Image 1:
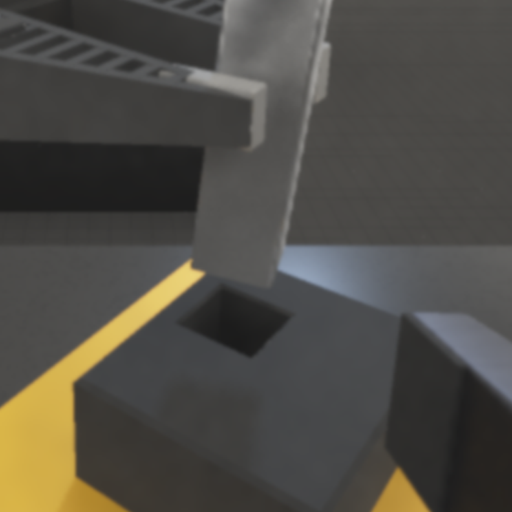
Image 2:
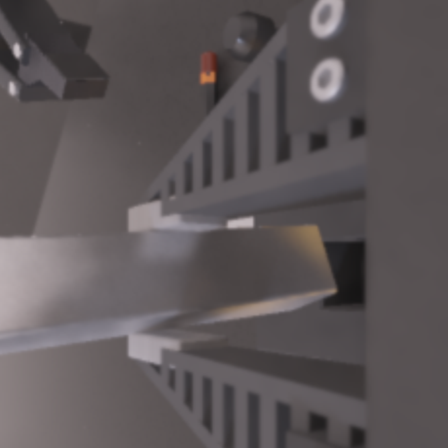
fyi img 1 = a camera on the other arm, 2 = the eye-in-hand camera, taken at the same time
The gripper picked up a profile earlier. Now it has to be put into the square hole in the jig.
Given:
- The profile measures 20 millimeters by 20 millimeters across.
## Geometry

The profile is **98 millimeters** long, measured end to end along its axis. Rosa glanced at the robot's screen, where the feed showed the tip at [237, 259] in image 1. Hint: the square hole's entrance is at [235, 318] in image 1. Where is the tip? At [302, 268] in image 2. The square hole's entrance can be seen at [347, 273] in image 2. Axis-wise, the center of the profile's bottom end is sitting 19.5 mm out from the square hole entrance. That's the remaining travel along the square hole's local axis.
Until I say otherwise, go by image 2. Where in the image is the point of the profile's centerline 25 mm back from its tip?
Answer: [231, 275]
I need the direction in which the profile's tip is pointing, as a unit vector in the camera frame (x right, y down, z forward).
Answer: [0.87, -0.09, 0.48]
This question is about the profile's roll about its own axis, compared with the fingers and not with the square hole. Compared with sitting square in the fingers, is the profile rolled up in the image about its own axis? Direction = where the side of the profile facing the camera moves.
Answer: yes
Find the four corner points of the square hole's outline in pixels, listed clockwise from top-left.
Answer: [320, 241], [377, 236], [379, 310], [321, 306]
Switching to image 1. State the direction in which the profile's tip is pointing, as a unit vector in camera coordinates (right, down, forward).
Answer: [-0.06, 0.89, 0.44]
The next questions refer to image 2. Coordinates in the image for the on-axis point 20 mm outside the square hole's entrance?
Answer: [300, 275]
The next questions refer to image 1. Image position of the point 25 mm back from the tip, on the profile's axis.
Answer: [252, 168]
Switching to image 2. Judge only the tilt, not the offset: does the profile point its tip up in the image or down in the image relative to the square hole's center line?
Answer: up
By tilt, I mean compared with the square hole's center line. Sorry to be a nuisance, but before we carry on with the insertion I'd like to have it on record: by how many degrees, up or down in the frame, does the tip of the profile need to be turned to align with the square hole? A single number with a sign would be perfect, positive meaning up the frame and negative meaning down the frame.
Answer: -3°
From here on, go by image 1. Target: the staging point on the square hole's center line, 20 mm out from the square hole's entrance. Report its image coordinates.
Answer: [241, 254]
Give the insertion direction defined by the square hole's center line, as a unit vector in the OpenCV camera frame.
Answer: [0.00, 0.89, 0.46]
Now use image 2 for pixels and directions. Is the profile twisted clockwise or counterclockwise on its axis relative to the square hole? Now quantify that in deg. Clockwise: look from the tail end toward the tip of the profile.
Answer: 18 degrees counterclockwise
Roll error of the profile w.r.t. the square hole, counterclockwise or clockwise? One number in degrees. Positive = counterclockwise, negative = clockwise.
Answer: 18
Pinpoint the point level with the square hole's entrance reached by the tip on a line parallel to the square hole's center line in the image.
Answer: [347, 267]
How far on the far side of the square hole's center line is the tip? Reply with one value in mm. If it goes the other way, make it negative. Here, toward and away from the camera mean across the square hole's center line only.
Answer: 0.0
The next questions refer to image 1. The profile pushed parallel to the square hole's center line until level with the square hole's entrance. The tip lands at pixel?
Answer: [232, 321]
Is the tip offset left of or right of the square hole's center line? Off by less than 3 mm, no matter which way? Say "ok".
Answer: ok
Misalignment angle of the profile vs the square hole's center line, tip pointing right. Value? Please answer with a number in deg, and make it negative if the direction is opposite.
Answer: -3
